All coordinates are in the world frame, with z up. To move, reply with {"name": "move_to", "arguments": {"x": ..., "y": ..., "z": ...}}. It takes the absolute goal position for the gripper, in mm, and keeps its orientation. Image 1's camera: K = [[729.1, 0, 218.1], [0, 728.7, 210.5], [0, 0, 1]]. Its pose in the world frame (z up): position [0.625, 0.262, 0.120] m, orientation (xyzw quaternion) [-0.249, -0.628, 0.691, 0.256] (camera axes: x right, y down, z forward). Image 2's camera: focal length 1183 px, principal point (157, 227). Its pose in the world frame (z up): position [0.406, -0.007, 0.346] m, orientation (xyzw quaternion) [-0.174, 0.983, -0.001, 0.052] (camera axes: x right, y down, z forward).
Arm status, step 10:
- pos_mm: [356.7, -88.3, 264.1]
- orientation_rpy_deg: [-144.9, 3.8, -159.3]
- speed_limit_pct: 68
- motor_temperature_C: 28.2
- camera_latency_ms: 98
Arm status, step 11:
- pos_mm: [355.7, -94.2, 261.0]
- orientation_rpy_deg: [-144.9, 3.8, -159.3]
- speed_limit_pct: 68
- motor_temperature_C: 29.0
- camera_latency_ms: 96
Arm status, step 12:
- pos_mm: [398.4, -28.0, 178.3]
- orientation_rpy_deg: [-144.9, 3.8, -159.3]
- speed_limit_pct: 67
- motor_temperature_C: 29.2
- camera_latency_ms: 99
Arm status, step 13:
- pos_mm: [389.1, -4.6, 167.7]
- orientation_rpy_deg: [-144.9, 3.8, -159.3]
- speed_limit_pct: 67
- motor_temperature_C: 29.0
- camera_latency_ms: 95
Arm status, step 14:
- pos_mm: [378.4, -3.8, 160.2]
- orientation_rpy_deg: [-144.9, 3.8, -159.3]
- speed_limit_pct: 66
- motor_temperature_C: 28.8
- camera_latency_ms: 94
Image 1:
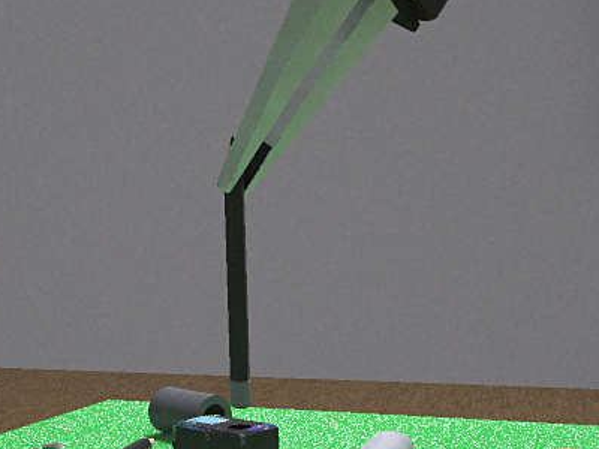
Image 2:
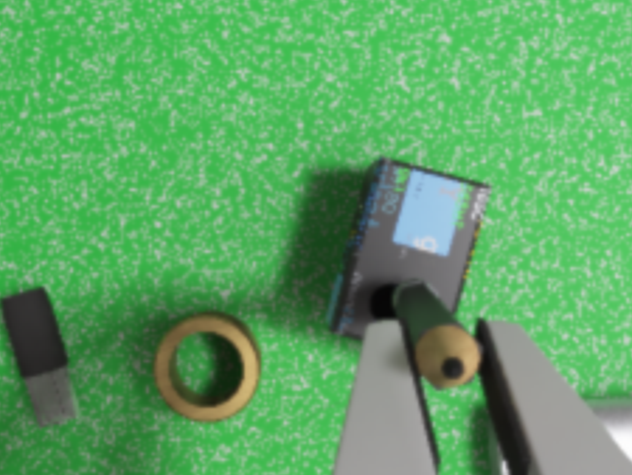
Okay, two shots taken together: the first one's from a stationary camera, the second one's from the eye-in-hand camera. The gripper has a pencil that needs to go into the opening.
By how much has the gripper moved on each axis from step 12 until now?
[-20.0, 24.2, -18.1]
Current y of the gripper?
-3.8 mm
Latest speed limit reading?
66%
